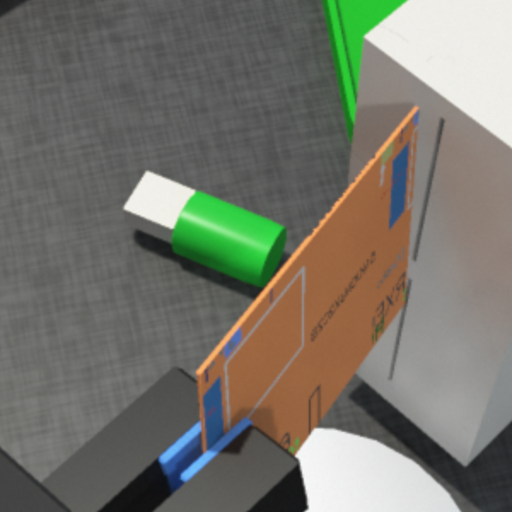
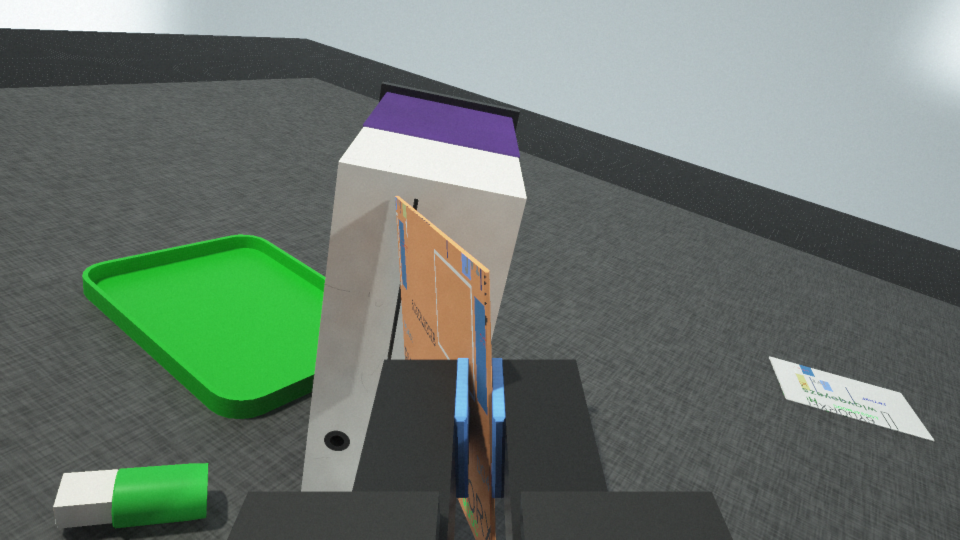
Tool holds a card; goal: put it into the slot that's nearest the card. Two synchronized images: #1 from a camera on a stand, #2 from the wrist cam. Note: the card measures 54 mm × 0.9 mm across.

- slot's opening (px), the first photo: (426, 195)
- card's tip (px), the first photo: (410, 210)
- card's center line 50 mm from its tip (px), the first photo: (300, 353)
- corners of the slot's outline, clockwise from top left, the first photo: (439, 119), (444, 123), (416, 260), (412, 257)
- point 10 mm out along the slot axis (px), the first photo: (396, 222)
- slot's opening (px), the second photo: (401, 284)
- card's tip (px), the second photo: (402, 290)
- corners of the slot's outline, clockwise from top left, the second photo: (413, 202), (418, 202), (391, 358), (387, 357)
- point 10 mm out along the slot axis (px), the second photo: (397, 300)
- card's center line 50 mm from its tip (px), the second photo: (441, 353)
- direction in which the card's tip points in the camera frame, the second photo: [-0.28, -0.24, 0.93]
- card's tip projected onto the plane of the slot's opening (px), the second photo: (404, 280)
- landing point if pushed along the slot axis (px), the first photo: (429, 193)

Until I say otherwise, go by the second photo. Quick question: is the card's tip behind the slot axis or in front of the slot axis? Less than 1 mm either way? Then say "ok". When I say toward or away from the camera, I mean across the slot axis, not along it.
in front

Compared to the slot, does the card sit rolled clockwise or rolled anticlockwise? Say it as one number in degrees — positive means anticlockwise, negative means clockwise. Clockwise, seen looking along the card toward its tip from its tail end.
12

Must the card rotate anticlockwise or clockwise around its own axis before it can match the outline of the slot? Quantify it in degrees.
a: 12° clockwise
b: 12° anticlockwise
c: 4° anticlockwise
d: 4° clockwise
a

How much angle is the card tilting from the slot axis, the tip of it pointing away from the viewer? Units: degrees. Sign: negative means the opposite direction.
15

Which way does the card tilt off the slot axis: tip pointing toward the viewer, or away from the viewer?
away
